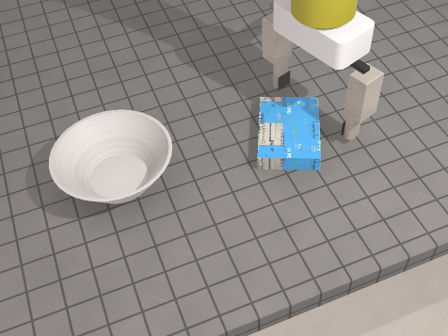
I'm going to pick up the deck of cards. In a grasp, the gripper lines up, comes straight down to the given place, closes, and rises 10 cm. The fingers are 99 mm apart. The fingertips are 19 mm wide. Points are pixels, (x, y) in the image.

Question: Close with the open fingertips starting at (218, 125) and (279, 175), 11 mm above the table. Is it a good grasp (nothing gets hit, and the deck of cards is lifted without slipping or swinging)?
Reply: No
